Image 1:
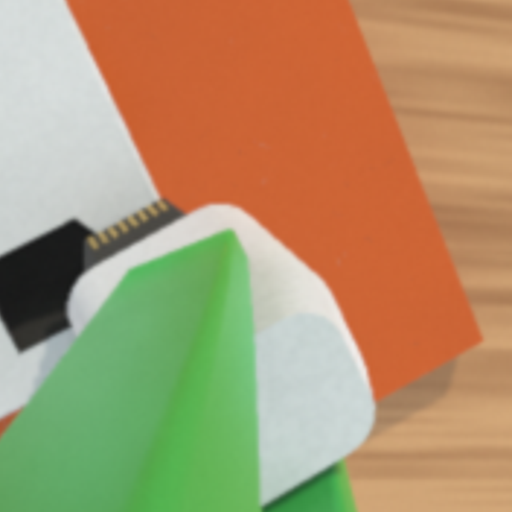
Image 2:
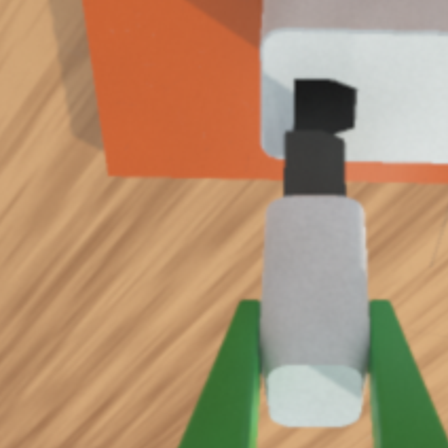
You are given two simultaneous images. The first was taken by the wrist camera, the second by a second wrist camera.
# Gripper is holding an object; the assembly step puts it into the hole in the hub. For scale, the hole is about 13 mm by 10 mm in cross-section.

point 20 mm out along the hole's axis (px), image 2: (325, 209)
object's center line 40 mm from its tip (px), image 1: (261, 410)
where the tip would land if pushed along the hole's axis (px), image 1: (140, 252)
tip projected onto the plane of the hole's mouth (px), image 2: (314, 145)
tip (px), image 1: (145, 259)
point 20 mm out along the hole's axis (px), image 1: (92, 350)
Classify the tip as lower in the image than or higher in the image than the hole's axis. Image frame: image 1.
higher
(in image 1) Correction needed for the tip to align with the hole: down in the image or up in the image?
down
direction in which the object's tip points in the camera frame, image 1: [-0.32, -0.26, 0.91]
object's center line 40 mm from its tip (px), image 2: (314, 387)
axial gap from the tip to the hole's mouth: 2.3 mm
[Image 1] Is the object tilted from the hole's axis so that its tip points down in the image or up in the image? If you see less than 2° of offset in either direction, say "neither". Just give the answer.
neither
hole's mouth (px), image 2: (324, 108)
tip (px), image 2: (314, 156)
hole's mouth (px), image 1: (55, 281)
